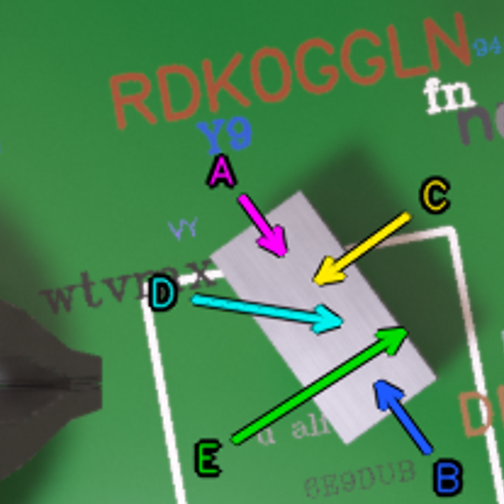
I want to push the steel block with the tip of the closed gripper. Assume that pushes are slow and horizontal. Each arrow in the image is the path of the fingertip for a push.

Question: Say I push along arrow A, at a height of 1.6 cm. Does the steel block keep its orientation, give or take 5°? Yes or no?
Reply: Yes
